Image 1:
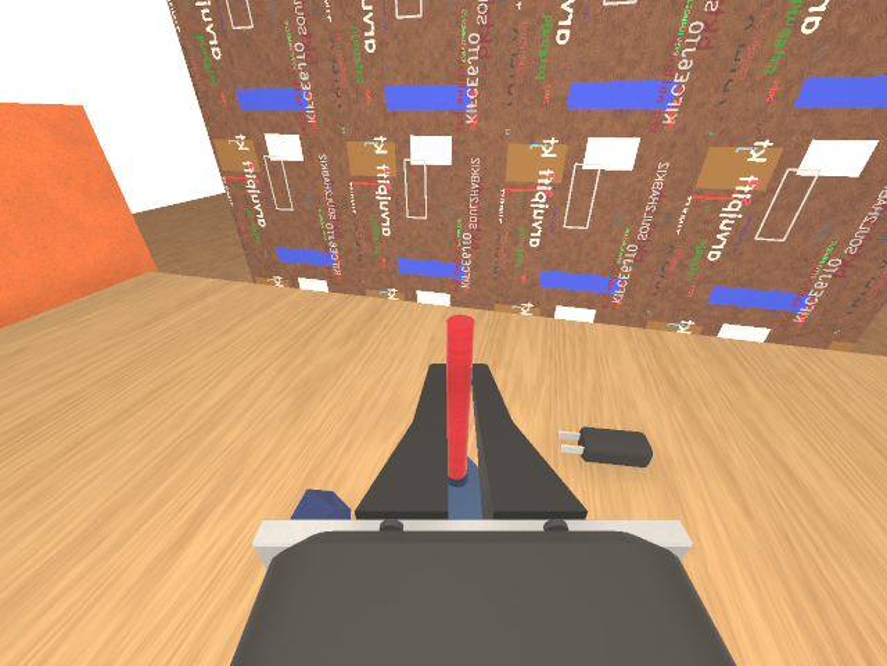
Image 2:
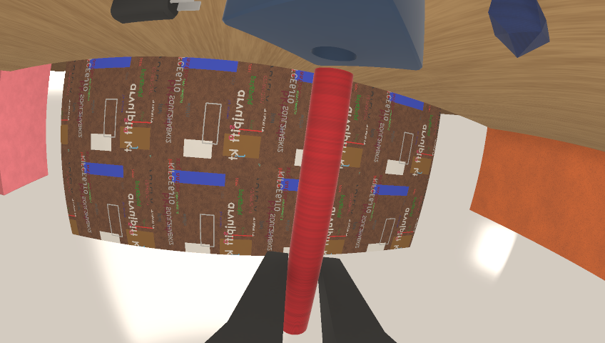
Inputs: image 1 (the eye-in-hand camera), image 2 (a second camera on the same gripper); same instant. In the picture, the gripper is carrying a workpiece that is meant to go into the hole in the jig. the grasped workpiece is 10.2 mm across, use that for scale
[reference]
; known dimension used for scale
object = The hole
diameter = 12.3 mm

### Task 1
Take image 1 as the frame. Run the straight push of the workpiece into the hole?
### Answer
Yes. It's lined up and straight, so guide it straight in.
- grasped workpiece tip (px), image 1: [456, 470]
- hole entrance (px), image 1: [457, 476]
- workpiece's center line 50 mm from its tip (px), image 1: [458, 392]
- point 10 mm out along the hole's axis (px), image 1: [457, 463]
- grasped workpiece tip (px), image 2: [333, 72]
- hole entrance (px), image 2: [334, 54]
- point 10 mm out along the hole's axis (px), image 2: [329, 90]
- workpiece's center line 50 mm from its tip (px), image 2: [306, 249]
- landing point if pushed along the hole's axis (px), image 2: [336, 54]
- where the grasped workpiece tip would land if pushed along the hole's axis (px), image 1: [455, 476]
